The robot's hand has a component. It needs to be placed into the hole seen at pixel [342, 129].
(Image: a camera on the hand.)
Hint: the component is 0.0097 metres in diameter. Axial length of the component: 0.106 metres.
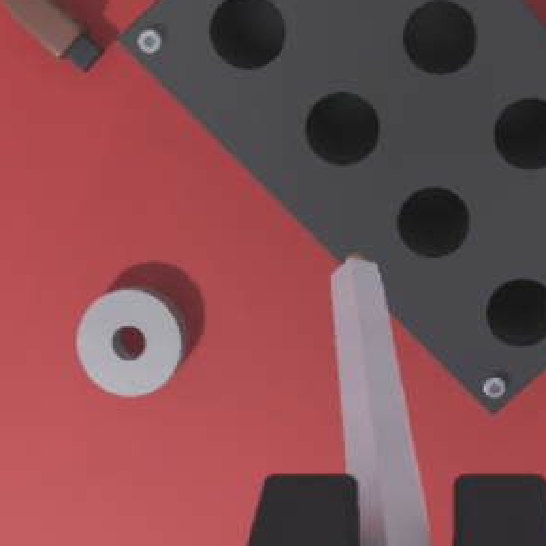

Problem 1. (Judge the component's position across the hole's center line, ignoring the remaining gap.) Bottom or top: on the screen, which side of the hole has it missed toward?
bottom

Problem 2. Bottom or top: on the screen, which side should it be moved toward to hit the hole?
top

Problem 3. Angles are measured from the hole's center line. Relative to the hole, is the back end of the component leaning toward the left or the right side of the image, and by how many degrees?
Toward the right side, 5 degrees

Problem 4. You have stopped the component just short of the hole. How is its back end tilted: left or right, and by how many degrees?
Right, 5°

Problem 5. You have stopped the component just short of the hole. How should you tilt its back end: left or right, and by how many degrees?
Left, 5°

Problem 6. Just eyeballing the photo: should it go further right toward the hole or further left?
It should go further left.

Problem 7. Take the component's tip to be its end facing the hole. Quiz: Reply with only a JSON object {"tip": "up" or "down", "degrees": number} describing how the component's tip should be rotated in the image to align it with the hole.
{"tip": "down", "degrees": 5}
